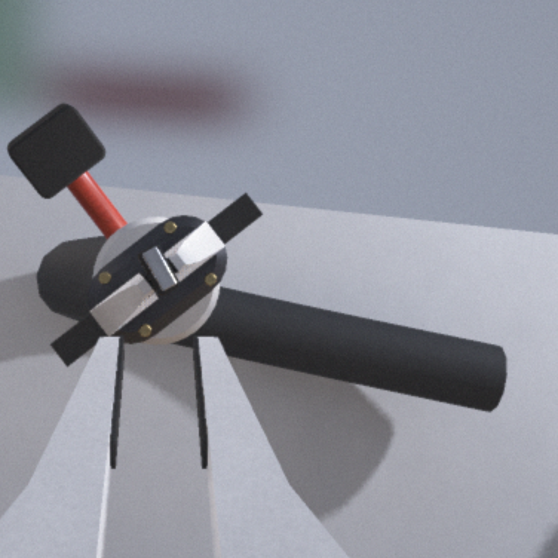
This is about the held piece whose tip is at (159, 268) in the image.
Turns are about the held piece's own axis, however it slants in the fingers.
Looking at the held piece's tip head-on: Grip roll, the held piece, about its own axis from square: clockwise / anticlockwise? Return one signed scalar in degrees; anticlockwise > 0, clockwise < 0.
-8
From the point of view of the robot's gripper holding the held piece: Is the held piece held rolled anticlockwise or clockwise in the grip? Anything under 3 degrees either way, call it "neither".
anticlockwise
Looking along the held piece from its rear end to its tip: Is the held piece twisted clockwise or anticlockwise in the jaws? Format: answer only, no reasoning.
anticlockwise
